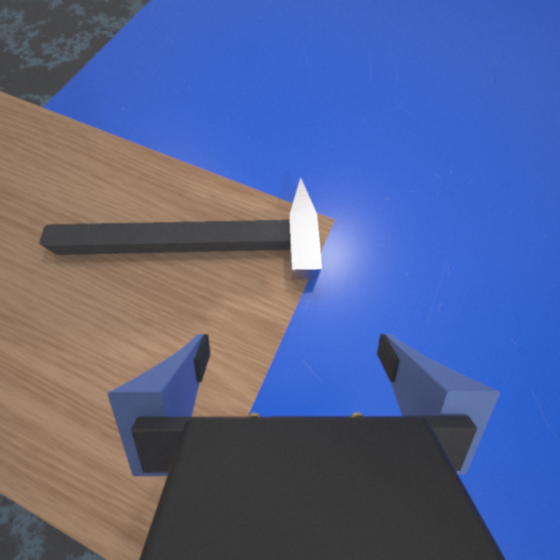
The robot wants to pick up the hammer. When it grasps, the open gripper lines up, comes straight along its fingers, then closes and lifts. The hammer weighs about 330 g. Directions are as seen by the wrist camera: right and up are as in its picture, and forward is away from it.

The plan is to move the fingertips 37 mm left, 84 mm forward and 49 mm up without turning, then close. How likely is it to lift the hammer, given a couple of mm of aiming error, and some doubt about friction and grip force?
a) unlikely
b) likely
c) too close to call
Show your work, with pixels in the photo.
Open fingertips: [189, 263] and [300, 263]
Their height above the table: 11 mm
Way in: a finger hits the hammer at [302, 268].
Answer: a

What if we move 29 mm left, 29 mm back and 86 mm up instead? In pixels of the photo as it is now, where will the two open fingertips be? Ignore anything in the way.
[127, 164] and [334, 165]

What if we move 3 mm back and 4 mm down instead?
[208, 352] and [379, 352]

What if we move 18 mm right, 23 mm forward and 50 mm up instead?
[247, 256] and [394, 256]

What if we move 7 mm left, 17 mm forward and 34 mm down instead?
[204, 394] and [357, 394]

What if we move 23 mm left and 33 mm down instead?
[167, 404] and [335, 403]

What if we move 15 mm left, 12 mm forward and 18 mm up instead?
[189, 308] and [345, 308]

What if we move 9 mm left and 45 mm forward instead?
[212, 329] and [343, 329]

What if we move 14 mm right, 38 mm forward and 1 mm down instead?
[244, 333] and [379, 333]
